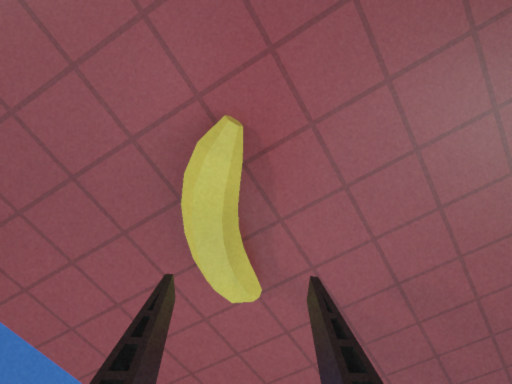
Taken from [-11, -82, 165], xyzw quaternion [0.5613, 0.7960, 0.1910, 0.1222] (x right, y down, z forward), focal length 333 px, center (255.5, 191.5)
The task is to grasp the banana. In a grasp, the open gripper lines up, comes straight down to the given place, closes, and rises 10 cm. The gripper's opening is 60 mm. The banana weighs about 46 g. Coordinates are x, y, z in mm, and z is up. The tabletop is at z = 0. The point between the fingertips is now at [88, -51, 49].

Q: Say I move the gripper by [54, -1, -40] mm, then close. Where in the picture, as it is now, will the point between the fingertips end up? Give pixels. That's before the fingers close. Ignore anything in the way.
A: [214, 306]

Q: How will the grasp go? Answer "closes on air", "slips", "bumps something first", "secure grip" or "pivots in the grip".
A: slips

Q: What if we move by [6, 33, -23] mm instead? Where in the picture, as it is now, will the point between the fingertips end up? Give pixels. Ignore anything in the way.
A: [296, 280]

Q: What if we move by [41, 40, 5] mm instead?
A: [289, 373]
